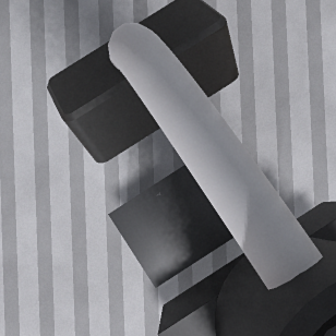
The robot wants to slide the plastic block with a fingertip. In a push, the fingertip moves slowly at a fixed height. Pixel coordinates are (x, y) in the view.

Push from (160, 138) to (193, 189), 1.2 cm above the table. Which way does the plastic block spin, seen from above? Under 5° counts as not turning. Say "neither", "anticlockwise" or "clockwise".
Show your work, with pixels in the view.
In the view, it goes mostly down.
The center of mass is at (175, 222).
The push's line passes right of the center of mass.
Pushing down, right of the center of mass, turns it clockwise.
Answer: clockwise
